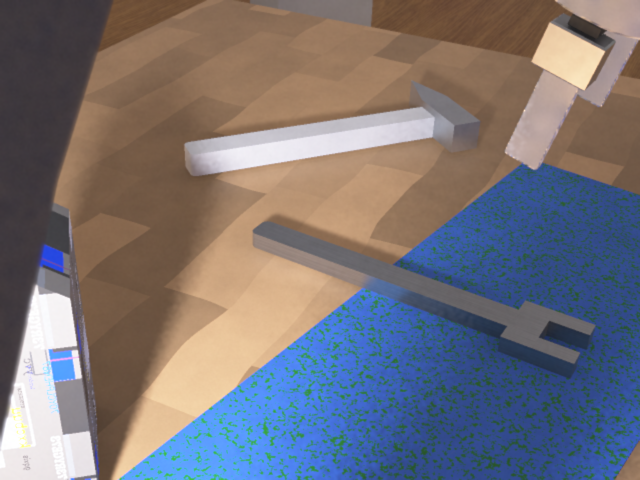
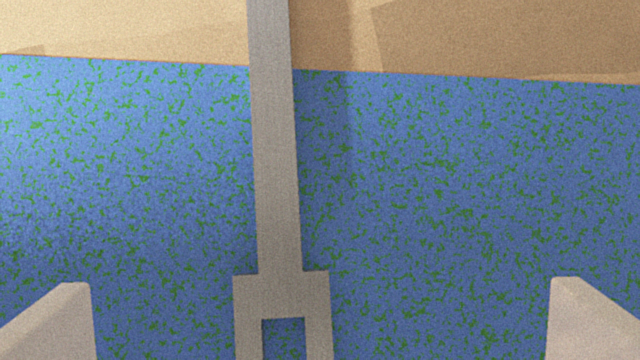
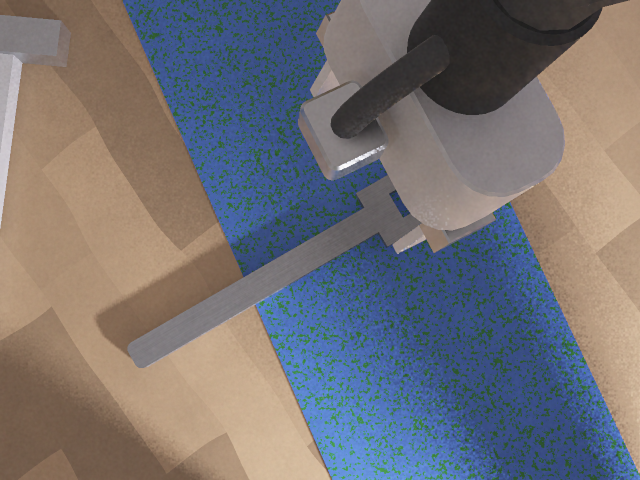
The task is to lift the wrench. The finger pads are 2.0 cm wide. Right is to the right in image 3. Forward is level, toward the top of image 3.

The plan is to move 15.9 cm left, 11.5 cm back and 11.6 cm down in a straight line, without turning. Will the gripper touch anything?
No
